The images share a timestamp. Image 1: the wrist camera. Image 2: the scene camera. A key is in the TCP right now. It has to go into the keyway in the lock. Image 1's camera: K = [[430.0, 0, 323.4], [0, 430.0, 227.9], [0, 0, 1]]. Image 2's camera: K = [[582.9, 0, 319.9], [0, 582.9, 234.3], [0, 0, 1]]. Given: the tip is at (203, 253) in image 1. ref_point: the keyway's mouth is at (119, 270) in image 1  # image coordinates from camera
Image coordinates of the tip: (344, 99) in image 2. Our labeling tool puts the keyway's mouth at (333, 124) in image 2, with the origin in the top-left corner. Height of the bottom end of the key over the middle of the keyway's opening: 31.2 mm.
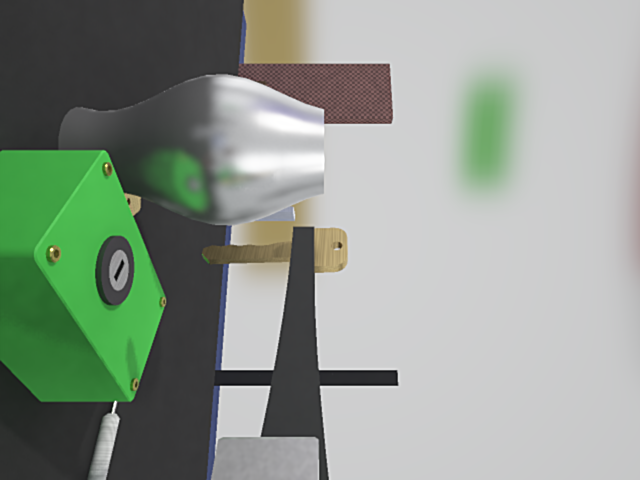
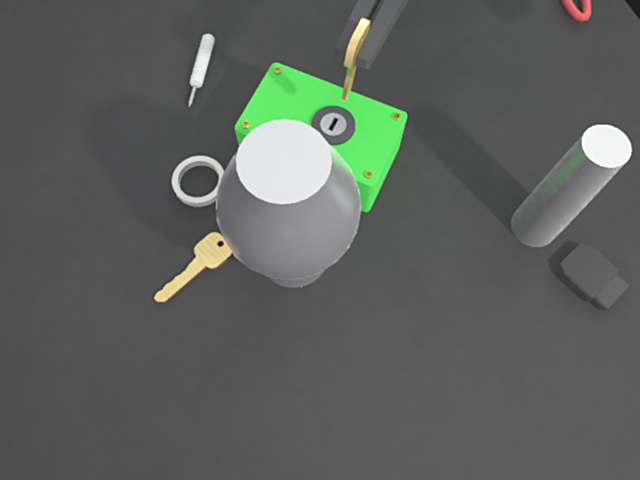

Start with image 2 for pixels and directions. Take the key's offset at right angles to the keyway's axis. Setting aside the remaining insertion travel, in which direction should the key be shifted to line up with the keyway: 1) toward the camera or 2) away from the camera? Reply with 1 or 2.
2
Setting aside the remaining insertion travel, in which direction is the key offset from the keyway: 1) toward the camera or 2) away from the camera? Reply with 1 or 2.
1
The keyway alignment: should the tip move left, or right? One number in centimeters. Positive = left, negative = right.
0.50
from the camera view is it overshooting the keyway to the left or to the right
to the right
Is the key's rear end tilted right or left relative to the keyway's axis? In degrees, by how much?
right, 5 deg
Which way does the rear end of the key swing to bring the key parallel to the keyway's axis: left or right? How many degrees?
left, 5 deg
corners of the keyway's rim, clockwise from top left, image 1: (122, 258), (124, 263), (116, 282), (113, 277)
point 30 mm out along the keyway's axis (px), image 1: (202, 270)
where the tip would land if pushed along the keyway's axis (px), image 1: (115, 253)
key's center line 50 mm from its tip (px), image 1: (343, 248)
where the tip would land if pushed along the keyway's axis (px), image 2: (341, 131)
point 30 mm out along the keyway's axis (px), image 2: (335, 92)
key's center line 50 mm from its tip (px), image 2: (360, 31)
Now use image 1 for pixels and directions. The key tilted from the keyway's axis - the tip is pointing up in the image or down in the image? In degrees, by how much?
down, 2 deg
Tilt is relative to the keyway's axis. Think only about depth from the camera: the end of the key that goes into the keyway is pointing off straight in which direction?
Away from the camera
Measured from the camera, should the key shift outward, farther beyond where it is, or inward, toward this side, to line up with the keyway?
Outward
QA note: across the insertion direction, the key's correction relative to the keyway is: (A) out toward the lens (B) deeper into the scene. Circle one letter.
B
